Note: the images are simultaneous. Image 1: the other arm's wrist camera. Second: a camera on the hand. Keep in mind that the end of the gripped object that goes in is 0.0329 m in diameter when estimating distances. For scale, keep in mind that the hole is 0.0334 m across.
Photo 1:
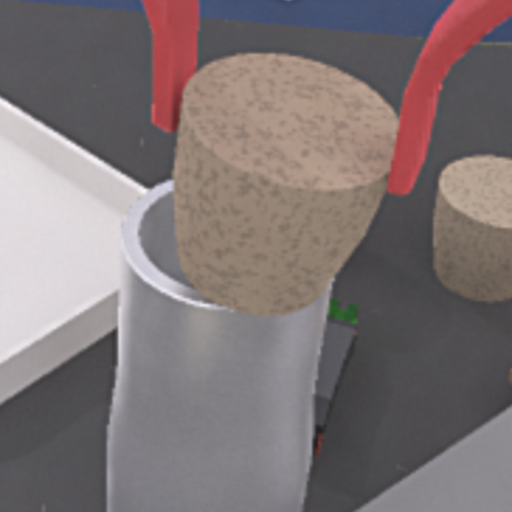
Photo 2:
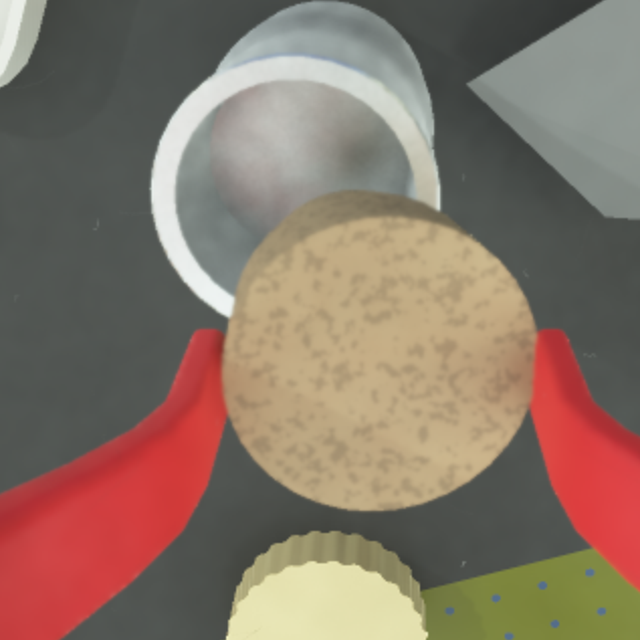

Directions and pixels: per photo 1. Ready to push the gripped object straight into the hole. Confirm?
No. Swing the gripped object's tail end 7° to the left and 2° away from the viewer, pivoting on its leading end. Shift the gripped object 4.6 mm to the left and 12.1 mm away from the viewer. Then push it straight in.
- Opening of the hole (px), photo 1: (228, 234)
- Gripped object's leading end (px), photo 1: (252, 260)
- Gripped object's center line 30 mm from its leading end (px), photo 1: (292, 121)
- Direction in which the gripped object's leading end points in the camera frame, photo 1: [-0.14, 0.75, 0.64]
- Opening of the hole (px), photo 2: (295, 202)
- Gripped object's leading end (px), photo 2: (353, 282)
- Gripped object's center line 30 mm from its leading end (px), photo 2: (382, 368)
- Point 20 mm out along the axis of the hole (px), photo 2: (282, 242)
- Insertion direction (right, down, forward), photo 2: [0.00, -0.36, 0.93]
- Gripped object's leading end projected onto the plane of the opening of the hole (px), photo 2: (353, 272)
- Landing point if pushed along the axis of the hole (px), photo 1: (250, 280)
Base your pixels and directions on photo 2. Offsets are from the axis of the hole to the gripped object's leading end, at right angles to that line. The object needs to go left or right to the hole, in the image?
Left
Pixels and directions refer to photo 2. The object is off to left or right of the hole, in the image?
Right
